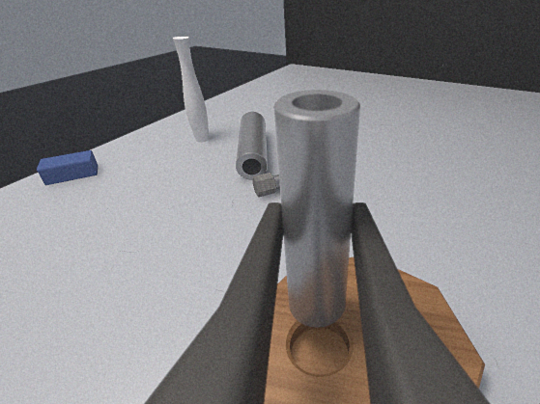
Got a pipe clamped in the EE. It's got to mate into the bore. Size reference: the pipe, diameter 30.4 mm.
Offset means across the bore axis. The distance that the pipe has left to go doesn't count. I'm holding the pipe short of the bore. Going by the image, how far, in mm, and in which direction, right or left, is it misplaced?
1.4 mm, left
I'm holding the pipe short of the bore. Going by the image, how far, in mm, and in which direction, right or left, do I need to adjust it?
1.4 mm, right
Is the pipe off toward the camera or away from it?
away
